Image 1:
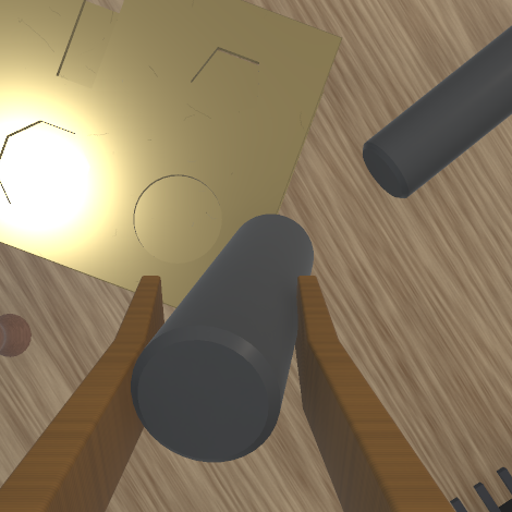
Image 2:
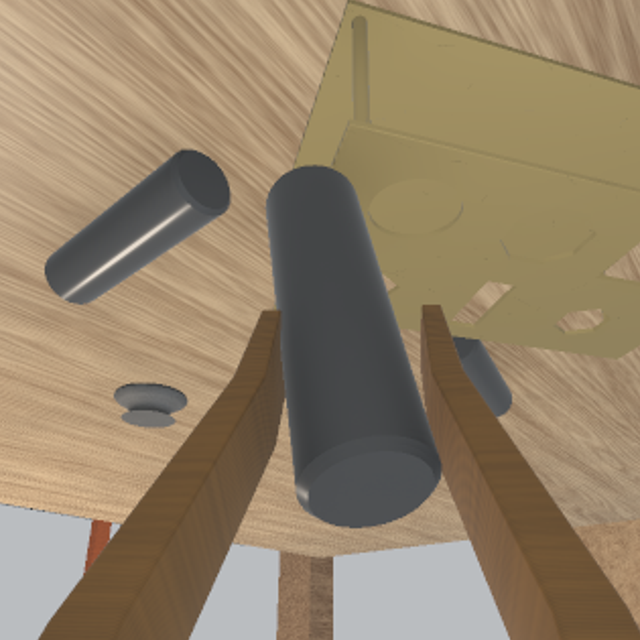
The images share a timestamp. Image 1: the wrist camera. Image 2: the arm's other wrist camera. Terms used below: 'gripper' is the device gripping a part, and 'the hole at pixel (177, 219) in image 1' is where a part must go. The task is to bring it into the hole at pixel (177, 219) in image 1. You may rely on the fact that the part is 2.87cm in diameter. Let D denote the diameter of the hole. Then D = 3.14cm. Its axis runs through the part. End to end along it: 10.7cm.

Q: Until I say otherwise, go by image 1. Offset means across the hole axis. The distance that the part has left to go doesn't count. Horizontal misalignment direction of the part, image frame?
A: right
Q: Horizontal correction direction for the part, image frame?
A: left
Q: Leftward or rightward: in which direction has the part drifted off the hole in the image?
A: Rightward
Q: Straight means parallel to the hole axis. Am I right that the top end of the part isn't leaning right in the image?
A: Yes
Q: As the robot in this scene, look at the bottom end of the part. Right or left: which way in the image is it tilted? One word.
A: right
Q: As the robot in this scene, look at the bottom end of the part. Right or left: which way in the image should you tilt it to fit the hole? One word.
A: left
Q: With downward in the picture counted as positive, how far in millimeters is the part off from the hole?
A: +13 mm
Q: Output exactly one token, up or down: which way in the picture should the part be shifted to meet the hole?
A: up
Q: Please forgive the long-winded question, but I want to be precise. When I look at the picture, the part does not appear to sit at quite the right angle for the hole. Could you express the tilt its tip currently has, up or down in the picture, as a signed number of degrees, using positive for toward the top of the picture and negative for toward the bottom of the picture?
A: +20°
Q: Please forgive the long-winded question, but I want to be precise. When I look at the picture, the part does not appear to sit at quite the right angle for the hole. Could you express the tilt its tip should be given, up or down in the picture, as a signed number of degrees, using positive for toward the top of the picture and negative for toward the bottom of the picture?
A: -20°
